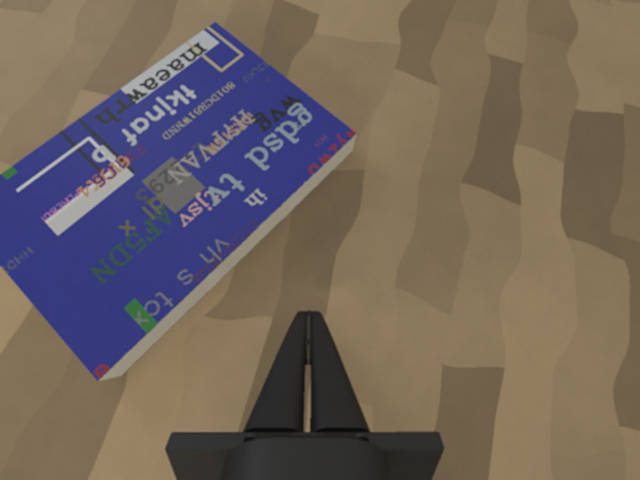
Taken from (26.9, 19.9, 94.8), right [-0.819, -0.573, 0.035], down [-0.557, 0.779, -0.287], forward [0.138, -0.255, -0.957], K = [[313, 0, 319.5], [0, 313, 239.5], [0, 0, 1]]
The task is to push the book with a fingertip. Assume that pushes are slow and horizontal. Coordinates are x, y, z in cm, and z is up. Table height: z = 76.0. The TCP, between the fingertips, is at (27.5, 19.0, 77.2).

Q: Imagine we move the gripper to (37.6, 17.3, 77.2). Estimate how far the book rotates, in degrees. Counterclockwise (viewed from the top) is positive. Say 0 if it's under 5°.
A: 0

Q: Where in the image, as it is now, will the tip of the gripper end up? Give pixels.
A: (189, 191)
